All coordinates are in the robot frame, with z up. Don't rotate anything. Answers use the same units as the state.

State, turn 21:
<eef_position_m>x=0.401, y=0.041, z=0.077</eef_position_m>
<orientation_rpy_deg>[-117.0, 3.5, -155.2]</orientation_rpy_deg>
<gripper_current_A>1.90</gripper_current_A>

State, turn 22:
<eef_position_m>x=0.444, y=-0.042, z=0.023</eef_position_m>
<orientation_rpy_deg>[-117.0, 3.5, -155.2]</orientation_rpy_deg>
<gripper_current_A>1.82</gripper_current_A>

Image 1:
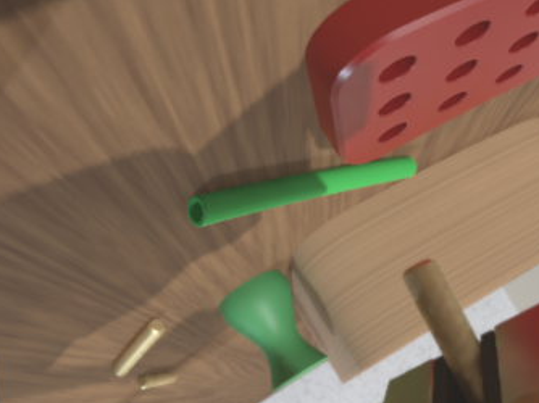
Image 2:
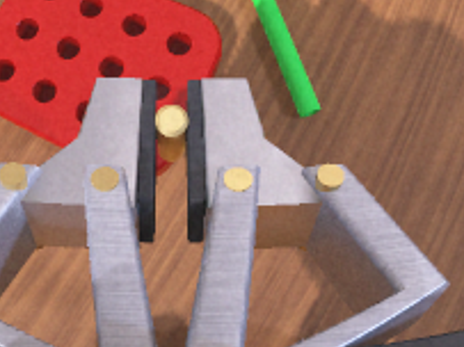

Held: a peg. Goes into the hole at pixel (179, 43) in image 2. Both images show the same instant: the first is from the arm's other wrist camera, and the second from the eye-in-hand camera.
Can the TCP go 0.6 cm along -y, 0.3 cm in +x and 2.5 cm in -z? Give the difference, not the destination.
x=0.003, y=-0.006, z=-0.025
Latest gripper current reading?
1.82 A
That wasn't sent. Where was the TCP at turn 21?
x=0.401, y=0.041, z=0.077
